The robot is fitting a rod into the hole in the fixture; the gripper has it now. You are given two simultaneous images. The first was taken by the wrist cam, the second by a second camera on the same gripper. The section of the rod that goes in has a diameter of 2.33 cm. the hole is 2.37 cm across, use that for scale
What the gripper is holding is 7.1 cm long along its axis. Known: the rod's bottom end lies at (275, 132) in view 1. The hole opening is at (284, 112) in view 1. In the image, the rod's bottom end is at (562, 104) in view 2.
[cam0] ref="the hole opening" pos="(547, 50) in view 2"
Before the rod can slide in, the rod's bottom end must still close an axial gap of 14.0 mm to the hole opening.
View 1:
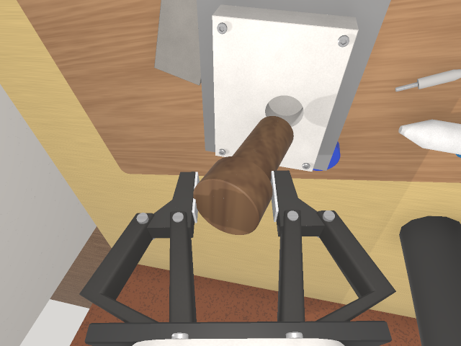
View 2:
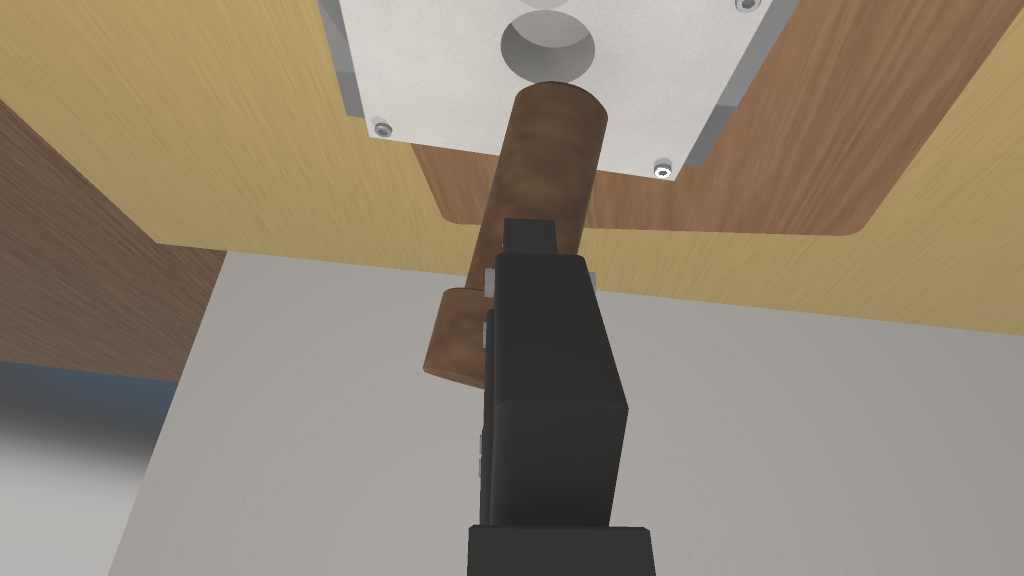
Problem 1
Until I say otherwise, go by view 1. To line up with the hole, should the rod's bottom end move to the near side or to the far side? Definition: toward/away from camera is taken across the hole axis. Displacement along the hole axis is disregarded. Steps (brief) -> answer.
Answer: View 1: tip at (275, 132), hole at (284, 112)
View 2: tip at (562, 104), hole at (547, 50)
Let g be the gap along the axis, d the offset away from view 1's camera, and s the offset to the right in view 1
s ≈ -3.0 mm
In view 1 it looks 12.2 mm out along the axis: 0.55 g + 0.83 d + 0.01 s = 12.2
In view 2 it looks 11.8 mm out along the axis: 0.68 g + 0.01 d - 0.73 s = 11.8
Solving: g = 14.1 mm, d = 5.4 mm
Answer: Near side
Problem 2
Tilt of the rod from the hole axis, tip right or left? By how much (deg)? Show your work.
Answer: Tip at (275, 132)
50 mm back along its center line: (243, 181)
If it were straight, that would be at (264, 194)
The difference has a component of 22.8 px left
At about 2.07 px/mm, that's 22.8 / 2.07 = 11.0 mm
Its rear end leans asin(11.0 / 50) = 13° that way, so its tip points right
Answer: Right, 13°
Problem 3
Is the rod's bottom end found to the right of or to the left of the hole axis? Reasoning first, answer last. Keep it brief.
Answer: Tip at (275, 132), hole at (284, 112)
Gap along the axis ≈ 14.0 mm
Pushed straight in, it lands at (278, 119)
Its miss has a component of 4.9 px left
Scale that way ≈ 1.6 px/mm
Offset = 4.9 / 1.6 = 3.1 mm
Answer: Left
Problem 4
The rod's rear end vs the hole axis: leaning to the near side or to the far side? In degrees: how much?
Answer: Near side, 6°
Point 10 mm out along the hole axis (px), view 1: (282, 121)
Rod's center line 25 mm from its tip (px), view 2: (539, 198)
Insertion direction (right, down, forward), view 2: [0.12, -0.90, 0.43]
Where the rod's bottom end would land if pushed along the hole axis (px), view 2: (567, 62)
